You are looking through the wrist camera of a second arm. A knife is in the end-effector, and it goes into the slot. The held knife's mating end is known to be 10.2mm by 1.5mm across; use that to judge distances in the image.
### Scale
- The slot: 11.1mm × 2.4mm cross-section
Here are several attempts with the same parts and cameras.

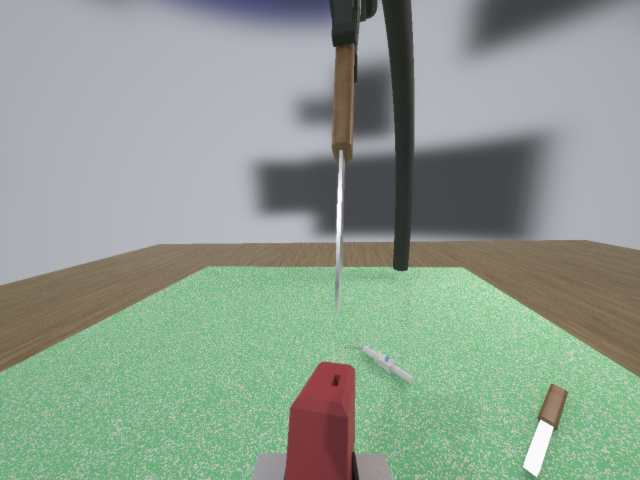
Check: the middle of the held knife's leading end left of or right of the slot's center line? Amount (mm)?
0 mm
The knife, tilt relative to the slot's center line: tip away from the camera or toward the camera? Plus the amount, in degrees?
0°
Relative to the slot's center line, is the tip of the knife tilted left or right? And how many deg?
0°

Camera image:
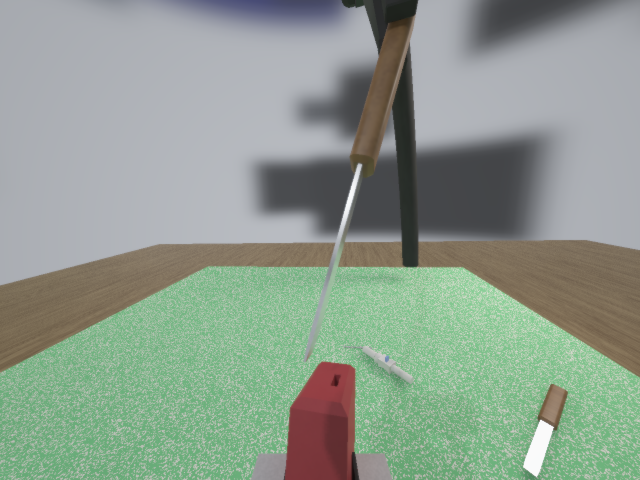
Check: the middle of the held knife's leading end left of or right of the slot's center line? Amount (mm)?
Left, 10 mm
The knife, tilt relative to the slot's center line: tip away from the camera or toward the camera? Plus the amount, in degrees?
Away, 6°
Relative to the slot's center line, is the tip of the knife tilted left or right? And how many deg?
Left, 14°

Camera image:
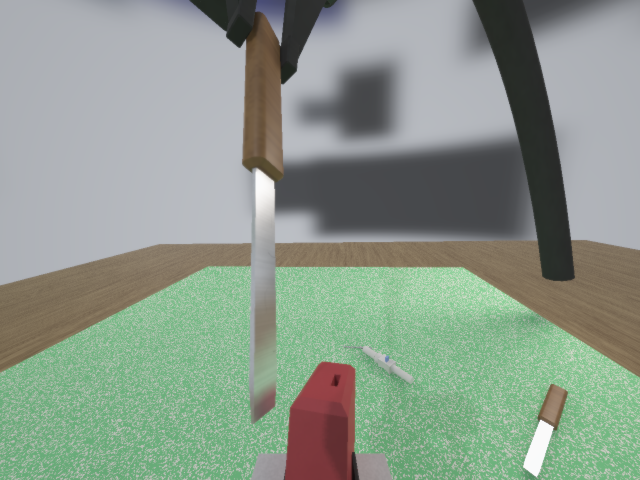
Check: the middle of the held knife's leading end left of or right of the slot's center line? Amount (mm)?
Left, 22 mm
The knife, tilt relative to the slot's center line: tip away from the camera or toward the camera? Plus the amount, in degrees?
Toward, 3°
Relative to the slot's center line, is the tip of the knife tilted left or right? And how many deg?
Right, 7°

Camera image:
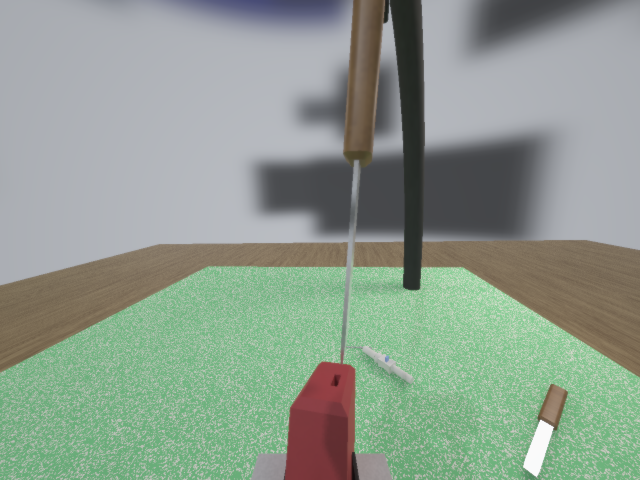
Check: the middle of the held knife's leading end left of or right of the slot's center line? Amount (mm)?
Right, 3 mm
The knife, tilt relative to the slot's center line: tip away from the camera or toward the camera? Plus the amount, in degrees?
Away, 19°
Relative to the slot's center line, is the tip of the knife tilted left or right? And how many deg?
Left, 2°

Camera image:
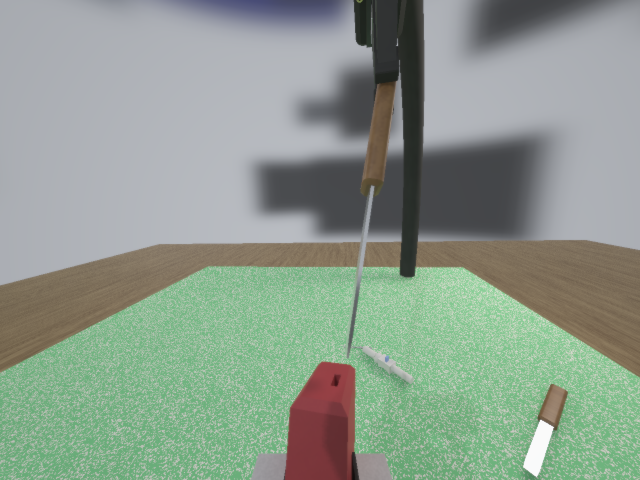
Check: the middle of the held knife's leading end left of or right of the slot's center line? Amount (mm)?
Right, 4 mm
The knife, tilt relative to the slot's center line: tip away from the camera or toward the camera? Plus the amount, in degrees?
Toward, 3°
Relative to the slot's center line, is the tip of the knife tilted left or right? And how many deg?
Left, 8°

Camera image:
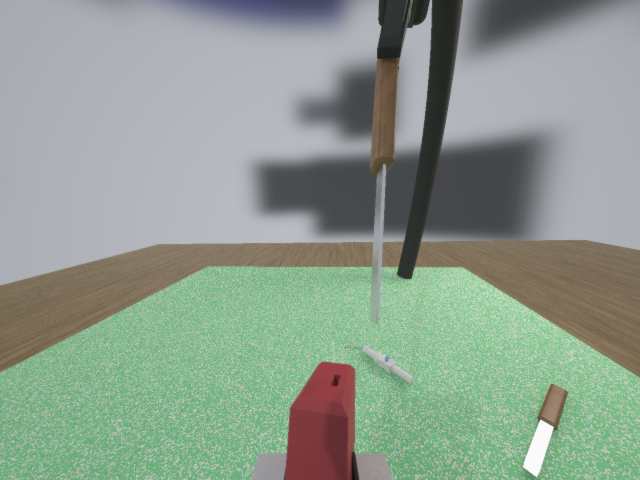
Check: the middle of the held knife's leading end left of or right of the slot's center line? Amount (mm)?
Right, 15 mm
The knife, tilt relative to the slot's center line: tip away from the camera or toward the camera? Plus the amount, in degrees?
0°
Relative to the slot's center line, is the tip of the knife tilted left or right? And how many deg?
Left, 3°
